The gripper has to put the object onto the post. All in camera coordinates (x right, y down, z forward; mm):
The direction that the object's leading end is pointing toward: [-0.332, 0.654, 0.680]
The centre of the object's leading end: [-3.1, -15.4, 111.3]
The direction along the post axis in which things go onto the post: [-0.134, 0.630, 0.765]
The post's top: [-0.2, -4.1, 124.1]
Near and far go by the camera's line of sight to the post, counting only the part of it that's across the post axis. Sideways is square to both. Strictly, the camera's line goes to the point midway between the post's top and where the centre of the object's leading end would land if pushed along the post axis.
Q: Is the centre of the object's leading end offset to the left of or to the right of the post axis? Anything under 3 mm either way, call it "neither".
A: Left
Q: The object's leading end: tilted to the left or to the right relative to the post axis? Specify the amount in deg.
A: Left, 11 deg
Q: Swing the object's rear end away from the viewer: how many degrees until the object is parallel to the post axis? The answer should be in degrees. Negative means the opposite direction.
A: -6
